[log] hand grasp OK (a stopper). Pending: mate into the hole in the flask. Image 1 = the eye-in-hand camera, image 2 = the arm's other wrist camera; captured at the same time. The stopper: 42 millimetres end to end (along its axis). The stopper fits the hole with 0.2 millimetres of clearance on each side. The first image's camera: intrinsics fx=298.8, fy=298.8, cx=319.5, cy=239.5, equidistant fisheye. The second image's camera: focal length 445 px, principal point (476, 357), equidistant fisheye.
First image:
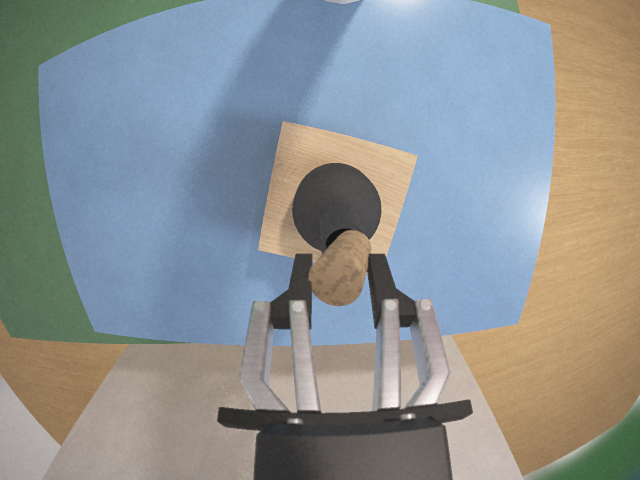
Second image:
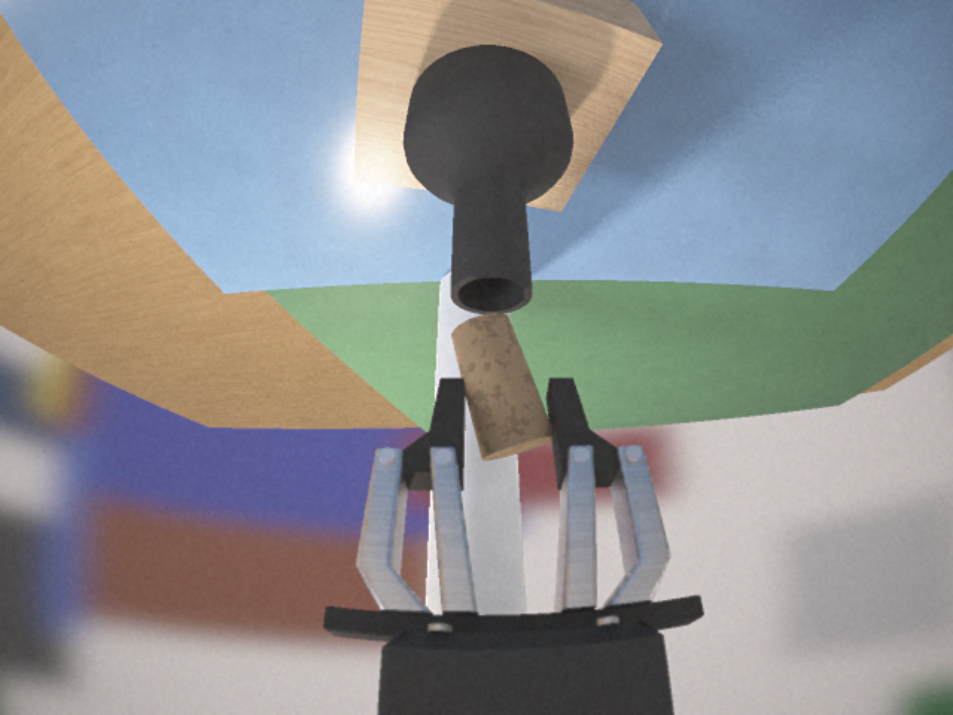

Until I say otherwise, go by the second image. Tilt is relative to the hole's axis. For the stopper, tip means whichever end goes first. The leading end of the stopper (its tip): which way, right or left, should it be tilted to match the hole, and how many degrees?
Right, 16°
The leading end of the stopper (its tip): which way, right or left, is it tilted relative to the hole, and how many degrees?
Left, 16°
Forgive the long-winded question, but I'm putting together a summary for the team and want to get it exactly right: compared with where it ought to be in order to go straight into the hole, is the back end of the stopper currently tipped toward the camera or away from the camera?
Away
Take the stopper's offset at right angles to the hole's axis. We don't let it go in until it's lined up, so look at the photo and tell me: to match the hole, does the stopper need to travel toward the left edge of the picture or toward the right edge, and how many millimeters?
Toward the right edge, 3.7 mm
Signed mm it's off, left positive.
3.7 mm
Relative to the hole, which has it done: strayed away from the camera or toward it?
away
